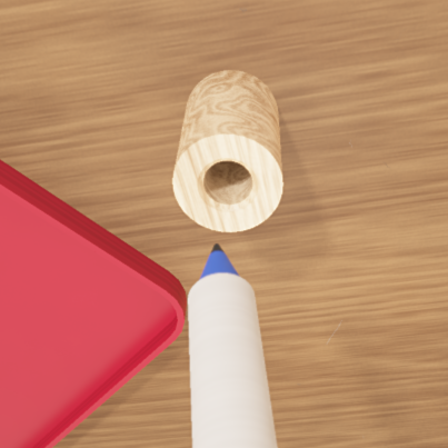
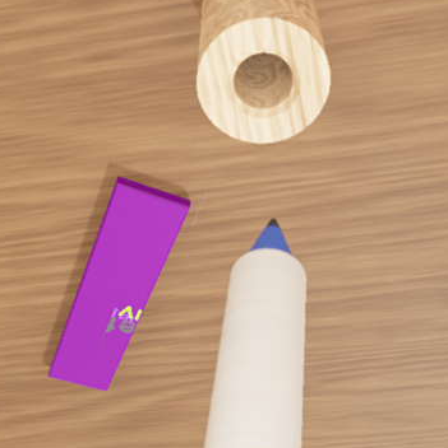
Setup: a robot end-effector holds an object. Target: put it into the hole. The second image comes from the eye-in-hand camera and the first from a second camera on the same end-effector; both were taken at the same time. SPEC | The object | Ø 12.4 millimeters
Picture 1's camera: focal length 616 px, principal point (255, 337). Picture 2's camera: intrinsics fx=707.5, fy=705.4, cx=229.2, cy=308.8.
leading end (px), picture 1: (216, 246)
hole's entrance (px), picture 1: (227, 186)
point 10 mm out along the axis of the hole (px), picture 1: (226, 207)
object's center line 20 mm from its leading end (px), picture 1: (222, 312)
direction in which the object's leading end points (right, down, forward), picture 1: [-0.10, -0.71, 0.70]
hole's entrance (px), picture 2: (263, 84)
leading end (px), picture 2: (273, 220)
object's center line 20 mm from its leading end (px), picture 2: (266, 292)
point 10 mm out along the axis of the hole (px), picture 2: (265, 107)
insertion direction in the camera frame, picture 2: [0.00, -0.70, 0.72]
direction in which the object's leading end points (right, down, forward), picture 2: [0.10, -0.67, 0.73]
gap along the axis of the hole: 37.3 mm
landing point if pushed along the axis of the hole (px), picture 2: (266, 118)
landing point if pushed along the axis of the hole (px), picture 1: (223, 157)

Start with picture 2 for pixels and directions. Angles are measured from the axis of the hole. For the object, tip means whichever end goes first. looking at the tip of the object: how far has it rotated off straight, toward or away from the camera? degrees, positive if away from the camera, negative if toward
+2°

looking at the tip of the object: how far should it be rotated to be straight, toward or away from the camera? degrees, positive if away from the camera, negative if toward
-2°

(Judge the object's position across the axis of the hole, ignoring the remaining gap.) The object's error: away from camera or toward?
Away from the camera.

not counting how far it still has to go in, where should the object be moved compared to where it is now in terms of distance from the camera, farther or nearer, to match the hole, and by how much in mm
nearer, 8.0 mm

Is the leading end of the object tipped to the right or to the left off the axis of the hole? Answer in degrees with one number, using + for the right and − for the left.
6

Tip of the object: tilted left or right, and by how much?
Right by 6°
